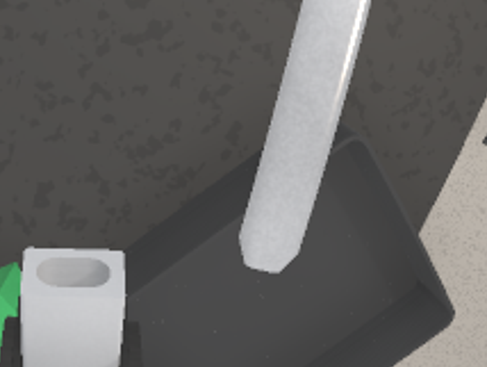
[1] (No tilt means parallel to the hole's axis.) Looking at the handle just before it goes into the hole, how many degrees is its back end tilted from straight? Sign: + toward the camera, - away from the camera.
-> -19.0°
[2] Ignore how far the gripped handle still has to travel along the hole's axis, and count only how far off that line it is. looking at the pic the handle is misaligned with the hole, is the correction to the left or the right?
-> to the left
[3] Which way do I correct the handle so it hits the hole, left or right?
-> left
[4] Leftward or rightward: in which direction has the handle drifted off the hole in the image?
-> Rightward
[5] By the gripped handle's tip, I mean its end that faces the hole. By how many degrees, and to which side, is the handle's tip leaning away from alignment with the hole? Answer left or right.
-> 6.5 degrees, left
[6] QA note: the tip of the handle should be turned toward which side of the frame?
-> Right
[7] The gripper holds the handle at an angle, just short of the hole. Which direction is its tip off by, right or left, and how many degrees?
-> Left, 6.5 degrees
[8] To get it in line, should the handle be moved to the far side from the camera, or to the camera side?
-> To the camera side, 7.2 mm.
